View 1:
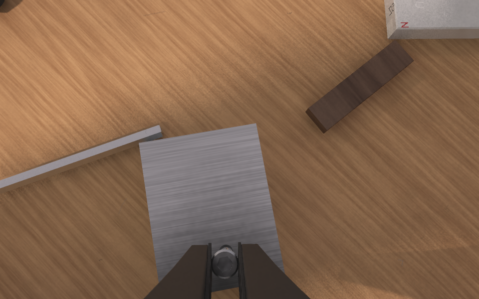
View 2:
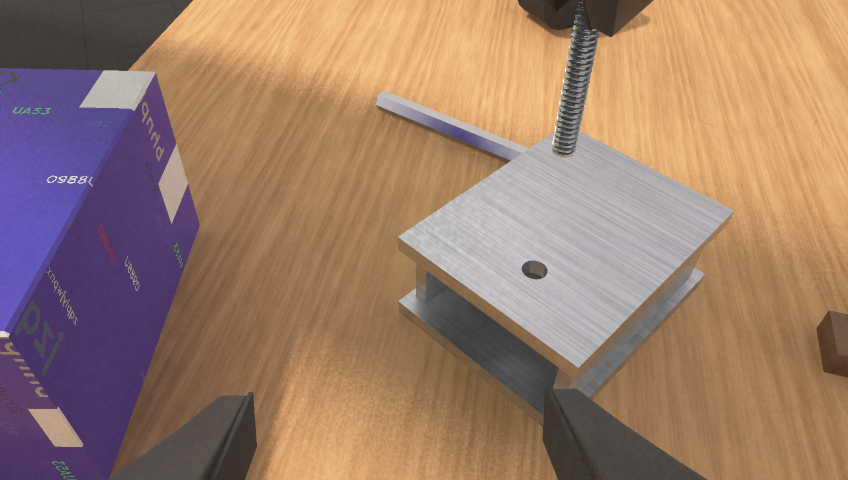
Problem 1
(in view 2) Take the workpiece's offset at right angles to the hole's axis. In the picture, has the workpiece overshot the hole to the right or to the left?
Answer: It has overshot to the right.
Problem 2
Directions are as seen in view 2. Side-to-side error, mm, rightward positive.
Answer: 0.8 mm
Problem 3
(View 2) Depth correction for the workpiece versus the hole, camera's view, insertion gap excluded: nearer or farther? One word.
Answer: nearer
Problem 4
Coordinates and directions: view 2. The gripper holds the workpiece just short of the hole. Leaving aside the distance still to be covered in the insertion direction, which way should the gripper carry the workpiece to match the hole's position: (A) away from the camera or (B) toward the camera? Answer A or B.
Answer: B
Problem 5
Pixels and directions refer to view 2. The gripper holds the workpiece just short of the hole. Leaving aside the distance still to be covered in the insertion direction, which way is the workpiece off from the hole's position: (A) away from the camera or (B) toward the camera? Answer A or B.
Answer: A
